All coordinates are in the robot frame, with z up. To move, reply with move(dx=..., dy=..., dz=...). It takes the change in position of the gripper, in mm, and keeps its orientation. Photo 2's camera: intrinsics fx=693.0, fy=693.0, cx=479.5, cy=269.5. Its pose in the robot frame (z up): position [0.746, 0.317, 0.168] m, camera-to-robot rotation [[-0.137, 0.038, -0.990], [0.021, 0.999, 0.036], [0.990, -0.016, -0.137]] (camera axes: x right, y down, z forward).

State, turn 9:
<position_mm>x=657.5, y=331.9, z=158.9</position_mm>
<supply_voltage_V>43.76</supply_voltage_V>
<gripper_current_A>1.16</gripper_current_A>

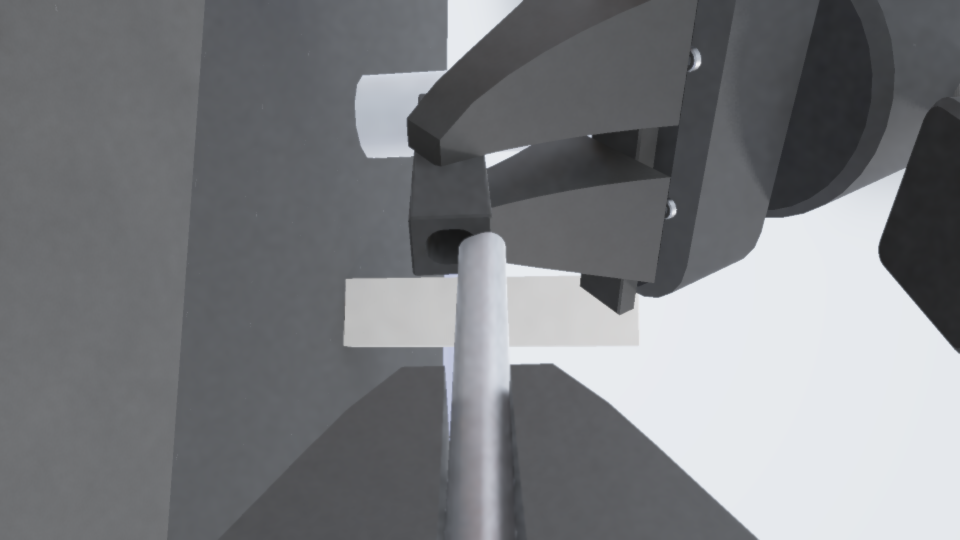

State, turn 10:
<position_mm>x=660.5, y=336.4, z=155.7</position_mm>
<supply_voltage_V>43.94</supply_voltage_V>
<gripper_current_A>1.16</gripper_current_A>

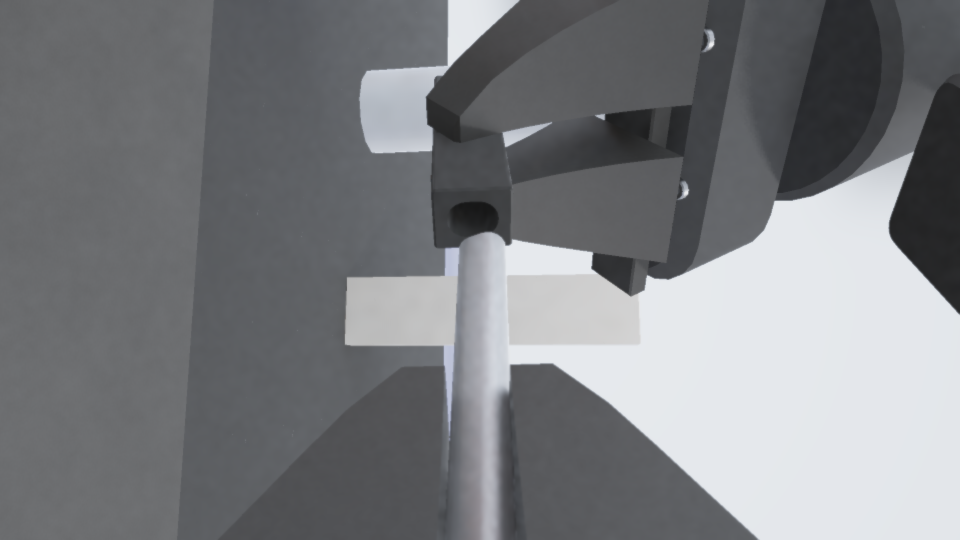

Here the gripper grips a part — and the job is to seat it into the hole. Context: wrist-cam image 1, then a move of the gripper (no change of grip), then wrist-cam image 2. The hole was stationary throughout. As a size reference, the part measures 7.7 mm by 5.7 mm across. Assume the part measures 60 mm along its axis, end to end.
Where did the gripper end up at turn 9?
x=657.5, y=331.9, z=158.9

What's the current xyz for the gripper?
x=660.5, y=336.4, z=155.7

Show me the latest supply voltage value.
43.94 V
